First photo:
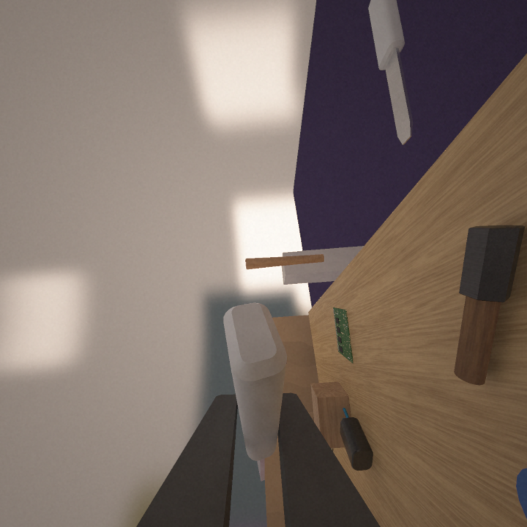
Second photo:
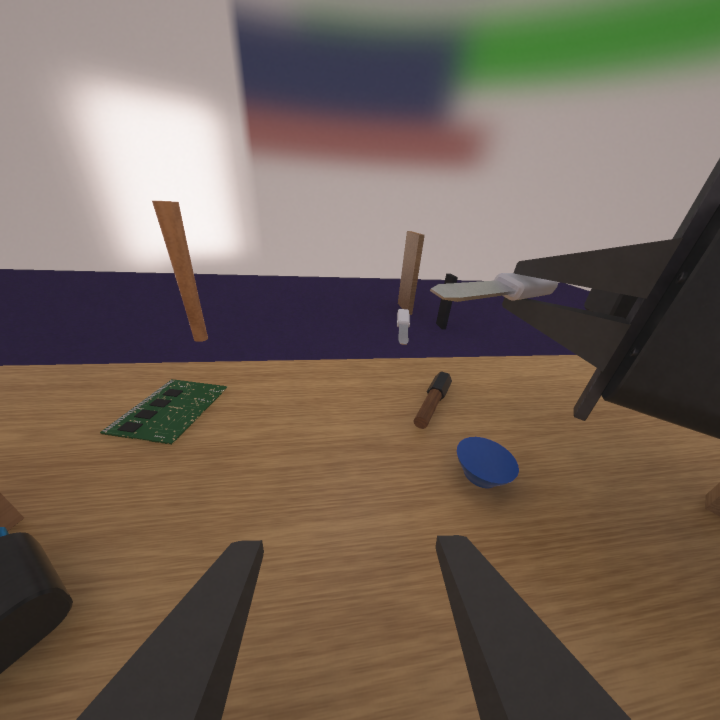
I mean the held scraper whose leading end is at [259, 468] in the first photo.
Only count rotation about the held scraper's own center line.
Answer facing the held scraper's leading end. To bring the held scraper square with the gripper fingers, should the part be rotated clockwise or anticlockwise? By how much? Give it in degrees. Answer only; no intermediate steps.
Anticlockwise, 14°
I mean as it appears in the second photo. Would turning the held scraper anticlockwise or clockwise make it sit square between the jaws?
Anticlockwise
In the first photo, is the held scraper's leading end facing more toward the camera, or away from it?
Away
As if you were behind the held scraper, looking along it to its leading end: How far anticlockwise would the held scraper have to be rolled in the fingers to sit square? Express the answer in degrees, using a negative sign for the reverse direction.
-14
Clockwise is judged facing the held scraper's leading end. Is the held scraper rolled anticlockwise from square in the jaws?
No
